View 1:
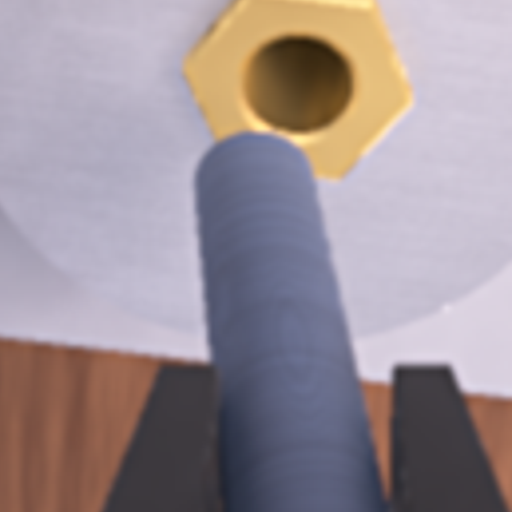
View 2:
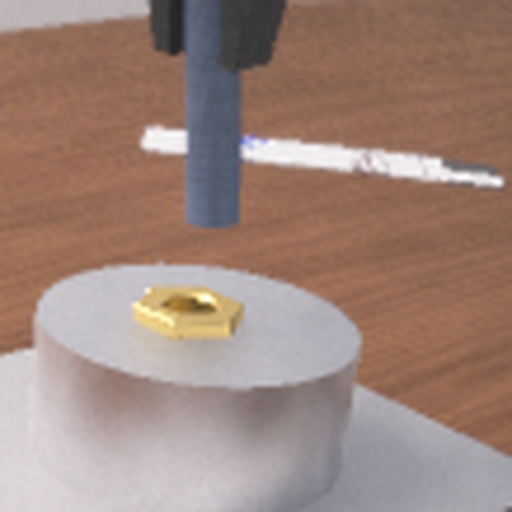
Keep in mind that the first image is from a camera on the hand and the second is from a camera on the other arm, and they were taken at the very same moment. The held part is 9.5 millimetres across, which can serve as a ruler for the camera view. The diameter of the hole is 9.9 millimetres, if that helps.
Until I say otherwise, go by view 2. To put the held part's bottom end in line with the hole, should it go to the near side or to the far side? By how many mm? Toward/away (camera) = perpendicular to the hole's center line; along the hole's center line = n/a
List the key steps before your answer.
View 2: tip at (213, 220), hole at (189, 303)
View 1: tip at (253, 183), hole at (298, 89)
Let g be the gap along the axis, d the offset away from view 2's camera, and s the offset to the right in view 2
s ≈ 2.6 mm
In view 2 it looks 15.0 mm out along the axis: 0.93 g + 0.36 d = 15.0
In view 1 it looks -3.4 mm across the axis (right is positive): 0.58 d - 0.81 s = -3.4
Solving: g = 17.0 mm, d = -2.2 mm
=> Far side, 2.2 mm

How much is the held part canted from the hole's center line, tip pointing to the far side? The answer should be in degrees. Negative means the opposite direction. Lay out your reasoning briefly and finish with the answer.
If it were straight, the held part would be seen about 72° from end-on
It's seen about 75° from end-on
Its back end leans 75 - 72 = 3° to the far side, so its tip points to the near side
=> -3

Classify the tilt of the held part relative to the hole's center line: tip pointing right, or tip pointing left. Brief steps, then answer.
Tip at (213, 220)
30 mm back along its center line: (213, 52)
If it were straight, that would be at (229, 55)
The difference has a component of 15.9 px left
At about 5.89 px/mm, that's 15.9 / 5.89 = 2.7 mm
Its back end leans asin(2.7 / 30) = 5° that way, so its tip points right
=> Right
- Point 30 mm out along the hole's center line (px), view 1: (296, 281)
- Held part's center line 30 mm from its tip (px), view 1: (292, 429)
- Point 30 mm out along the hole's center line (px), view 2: (205, 144)
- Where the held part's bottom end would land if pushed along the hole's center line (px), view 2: (203, 309)
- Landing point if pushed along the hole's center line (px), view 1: (259, 85)

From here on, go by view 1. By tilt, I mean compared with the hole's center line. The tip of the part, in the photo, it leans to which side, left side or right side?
left
